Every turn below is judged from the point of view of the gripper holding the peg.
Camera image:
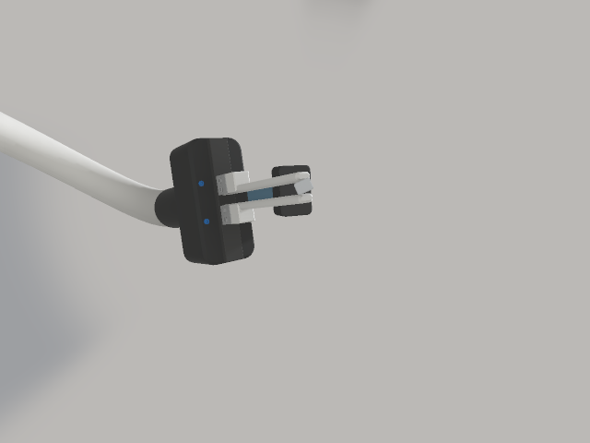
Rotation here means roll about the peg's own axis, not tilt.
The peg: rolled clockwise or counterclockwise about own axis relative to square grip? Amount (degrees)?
Clockwise, 16 deg
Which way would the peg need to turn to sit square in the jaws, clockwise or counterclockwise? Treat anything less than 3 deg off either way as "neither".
Counterclockwise
